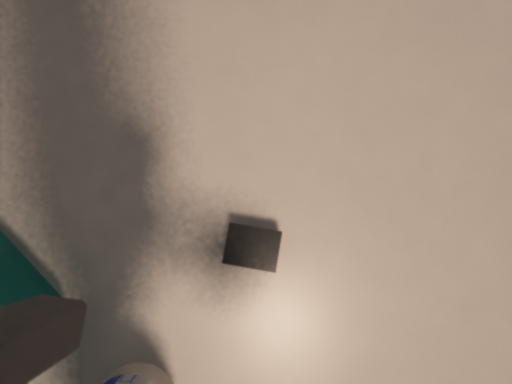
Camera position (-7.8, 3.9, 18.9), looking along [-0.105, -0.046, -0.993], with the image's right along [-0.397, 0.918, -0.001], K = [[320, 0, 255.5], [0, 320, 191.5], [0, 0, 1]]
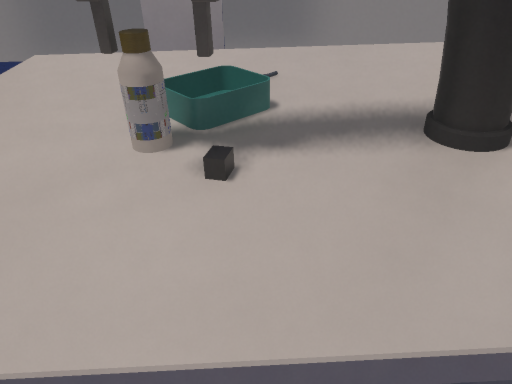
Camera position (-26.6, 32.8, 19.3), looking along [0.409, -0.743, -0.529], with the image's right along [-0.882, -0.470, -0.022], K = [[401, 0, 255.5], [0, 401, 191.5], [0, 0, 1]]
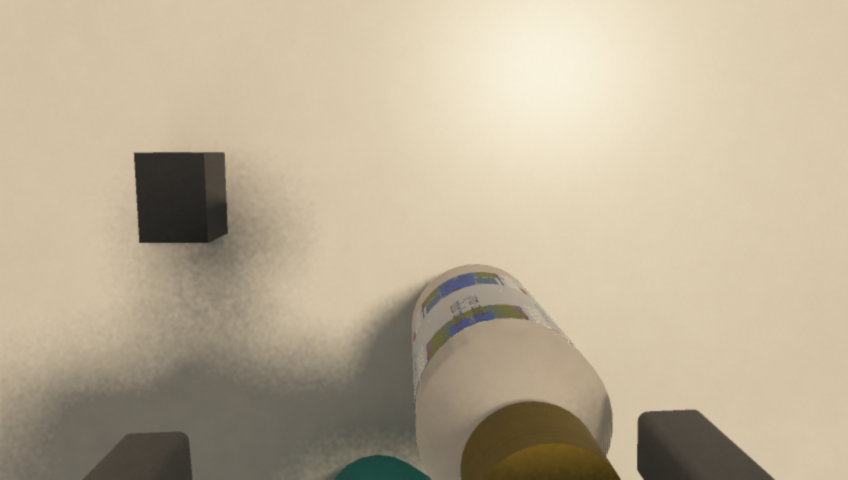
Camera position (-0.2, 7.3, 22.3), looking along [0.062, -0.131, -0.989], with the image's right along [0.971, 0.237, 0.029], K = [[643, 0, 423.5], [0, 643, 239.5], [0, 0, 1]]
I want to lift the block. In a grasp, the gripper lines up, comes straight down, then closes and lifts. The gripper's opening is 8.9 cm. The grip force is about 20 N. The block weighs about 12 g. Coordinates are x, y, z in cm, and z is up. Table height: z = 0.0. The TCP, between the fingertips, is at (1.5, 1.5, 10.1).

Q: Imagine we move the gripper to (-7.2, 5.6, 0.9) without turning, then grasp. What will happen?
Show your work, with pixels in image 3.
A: Open fingertips: (45, 151) and (321, 142)
Their height above the table: 0.9 cm
Way in: clear.
The fingers overlap it by 1.3 cm from their tips.
Width at the pads: 2.0 cm
Once gripped, the pads press on it head-on.
Weight: about 12 g
Center of mass: (183, 195), 1.3 cm horizontally from the middle of where it's gripped
The pads can hold that.
Answer: It's held firmly, and lifts cleanly.

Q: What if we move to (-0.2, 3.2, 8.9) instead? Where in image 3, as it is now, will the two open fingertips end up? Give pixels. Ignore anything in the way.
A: (151, 340) and (565, 324)
